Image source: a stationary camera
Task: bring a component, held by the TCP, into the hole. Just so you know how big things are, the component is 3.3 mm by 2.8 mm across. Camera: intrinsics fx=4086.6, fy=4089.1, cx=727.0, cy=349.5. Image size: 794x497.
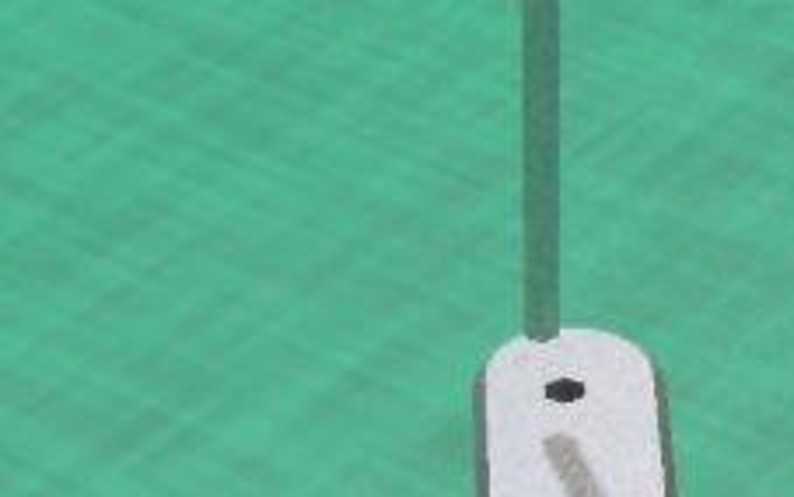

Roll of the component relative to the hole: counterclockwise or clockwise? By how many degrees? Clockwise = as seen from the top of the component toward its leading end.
Hard to tell from this view: probably between 2 deg clockwise and 35 deg counterclockwise. I'd look again from closer, or from another side.

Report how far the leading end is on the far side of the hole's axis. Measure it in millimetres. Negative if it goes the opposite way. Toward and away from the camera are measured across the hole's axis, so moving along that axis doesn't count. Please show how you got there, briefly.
Leading end at x=541, y=334, hole at x=564, y=390
Gap along the axis ≈ 7.9 mm
Pushed straight in, it lands at x=542, y=410
Its miss has a component of 20.0 px toward the camera
Scale that way ≈ 6.84 px/mm
Offset = 20.0 / 6.84 = 2.9 mm
So: -2.9

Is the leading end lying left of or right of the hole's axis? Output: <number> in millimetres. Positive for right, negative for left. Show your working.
Leading end at x=541, y=334, hole at x=564, y=390
Gap along the axis ≈ 7.9 mm
Pushed straight in, it lands at x=542, y=410
Its miss has a component of 22.4 px left
Scale that way ≈ 11.76 px/mm
Offset = 22.4 / 11.76 = 1.9 mm
So: -1.9

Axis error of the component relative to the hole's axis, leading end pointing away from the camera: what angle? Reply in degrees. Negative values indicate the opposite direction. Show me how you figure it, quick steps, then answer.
If it were straight, the component would be seen about 55° from end-on
It's seen about 56° from end-on
Its top leans 56 - 55 = 1° away from the camera, so its leading end points toward the camera
So: -1

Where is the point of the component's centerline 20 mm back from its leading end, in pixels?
x=540, y=128

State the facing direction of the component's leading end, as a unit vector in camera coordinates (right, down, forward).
[-0.02, 0.83, 0.56]

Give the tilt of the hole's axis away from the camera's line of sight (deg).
55

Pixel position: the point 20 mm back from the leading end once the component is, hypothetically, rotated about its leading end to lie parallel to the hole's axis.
x=537, y=130
